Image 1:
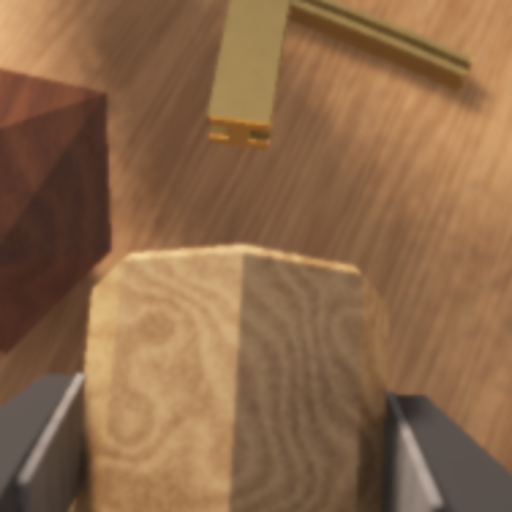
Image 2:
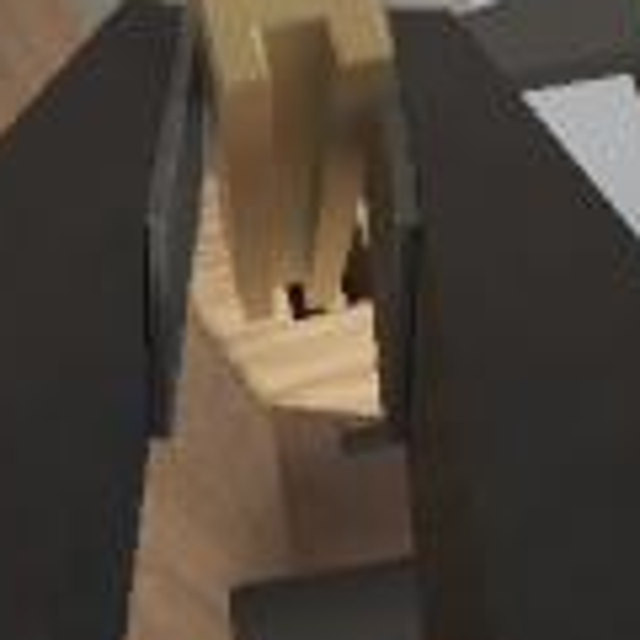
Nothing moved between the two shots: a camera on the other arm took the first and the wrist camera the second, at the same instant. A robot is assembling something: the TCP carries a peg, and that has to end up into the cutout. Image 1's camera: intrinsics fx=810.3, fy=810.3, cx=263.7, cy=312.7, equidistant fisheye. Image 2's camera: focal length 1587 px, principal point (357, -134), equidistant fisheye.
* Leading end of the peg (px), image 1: (238, 134)
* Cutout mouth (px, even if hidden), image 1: (236, 293)
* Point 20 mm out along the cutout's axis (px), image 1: (244, 164)
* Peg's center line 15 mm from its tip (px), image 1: (252, 56)
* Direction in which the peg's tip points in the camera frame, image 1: [-0.14, 0.96, -0.23]
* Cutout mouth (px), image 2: (325, 265)
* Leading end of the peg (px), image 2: (279, 269)
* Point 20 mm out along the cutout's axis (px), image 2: (334, 249)
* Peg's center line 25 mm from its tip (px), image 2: (280, 220)
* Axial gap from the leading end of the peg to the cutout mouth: 28.3 mm
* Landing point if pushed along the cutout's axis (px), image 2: (274, 290)
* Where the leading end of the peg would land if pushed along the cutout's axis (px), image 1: (227, 305)

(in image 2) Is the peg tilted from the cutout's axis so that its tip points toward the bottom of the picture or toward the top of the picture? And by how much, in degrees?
5 deg down

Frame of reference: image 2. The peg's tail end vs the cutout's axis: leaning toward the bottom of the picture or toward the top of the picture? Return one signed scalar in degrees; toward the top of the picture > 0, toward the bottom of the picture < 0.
5

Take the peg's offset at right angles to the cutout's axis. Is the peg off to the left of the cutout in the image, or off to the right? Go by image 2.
It's off to the left.

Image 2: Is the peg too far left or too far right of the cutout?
left

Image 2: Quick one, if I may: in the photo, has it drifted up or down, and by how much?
Down, 3.1 mm

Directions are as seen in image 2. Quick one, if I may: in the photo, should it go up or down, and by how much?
Up, 3.1 mm

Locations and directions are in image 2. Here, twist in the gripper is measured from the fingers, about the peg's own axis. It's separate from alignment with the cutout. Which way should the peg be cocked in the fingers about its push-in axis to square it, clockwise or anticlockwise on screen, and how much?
clockwise, 15°

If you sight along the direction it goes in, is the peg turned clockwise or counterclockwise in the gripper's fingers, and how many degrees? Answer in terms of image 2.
Counterclockwise, 15 degrees
